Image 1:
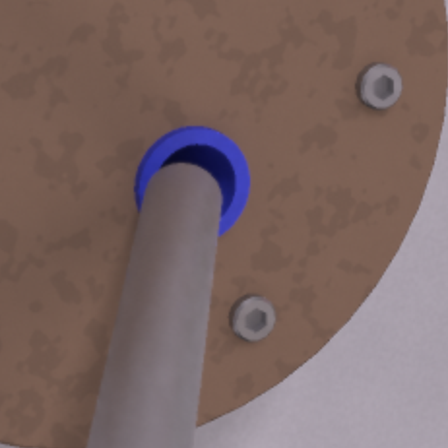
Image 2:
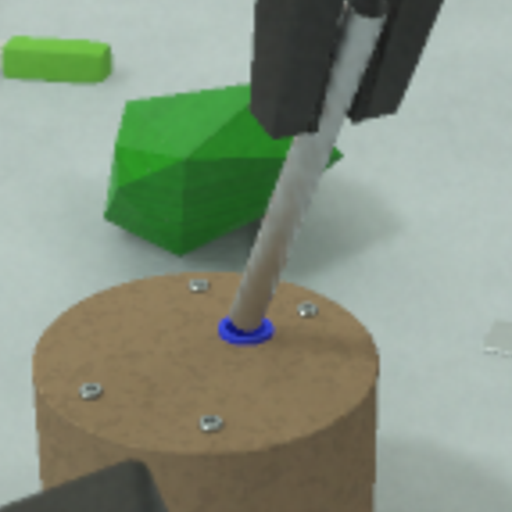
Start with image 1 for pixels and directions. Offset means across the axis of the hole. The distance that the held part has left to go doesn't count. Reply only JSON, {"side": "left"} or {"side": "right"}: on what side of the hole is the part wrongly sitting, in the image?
{"side": "left"}

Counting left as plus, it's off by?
2.6 mm

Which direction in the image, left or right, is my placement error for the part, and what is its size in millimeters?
Left, 2.6 mm

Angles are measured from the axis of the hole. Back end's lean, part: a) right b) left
b

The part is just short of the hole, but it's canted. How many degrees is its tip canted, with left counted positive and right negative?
-26°

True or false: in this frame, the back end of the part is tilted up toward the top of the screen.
False

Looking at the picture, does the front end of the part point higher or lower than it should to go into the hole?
higher
